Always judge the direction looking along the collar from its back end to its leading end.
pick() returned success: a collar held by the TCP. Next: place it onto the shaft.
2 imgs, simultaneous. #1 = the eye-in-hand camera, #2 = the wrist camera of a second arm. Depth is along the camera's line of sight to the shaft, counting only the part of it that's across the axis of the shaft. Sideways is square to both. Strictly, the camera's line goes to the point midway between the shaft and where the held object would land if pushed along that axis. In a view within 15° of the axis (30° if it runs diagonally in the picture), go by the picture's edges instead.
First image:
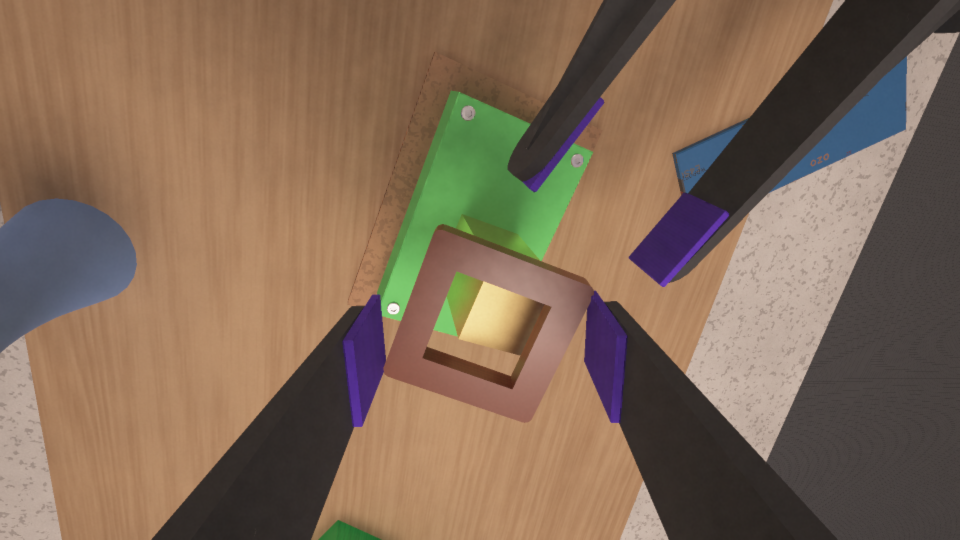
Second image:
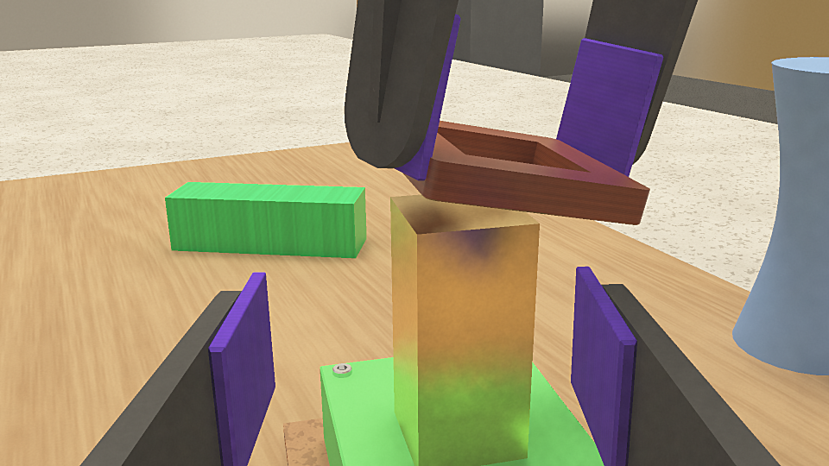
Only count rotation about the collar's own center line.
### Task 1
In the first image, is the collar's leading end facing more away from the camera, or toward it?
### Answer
away
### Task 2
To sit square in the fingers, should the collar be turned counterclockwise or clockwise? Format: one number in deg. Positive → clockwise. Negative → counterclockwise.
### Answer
-23
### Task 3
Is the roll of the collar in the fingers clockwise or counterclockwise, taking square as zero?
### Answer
clockwise
